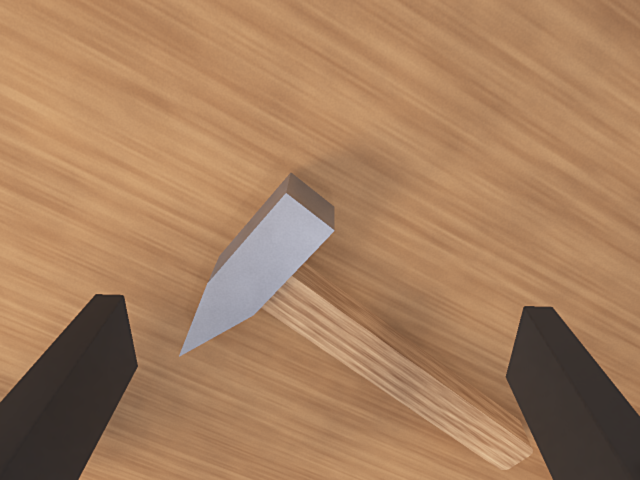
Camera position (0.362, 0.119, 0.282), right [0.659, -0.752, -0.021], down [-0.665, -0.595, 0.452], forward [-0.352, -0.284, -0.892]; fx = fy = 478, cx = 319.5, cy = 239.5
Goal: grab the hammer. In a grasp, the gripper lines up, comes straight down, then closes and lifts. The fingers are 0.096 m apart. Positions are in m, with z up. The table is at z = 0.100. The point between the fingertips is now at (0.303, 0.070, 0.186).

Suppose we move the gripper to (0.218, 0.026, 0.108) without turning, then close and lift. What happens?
A finger hits the hammer on the way in.

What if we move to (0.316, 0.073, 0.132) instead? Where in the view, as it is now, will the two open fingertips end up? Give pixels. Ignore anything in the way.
(202, 207) and (485, 215)

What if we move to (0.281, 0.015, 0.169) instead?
(258, 430) and (549, 439)
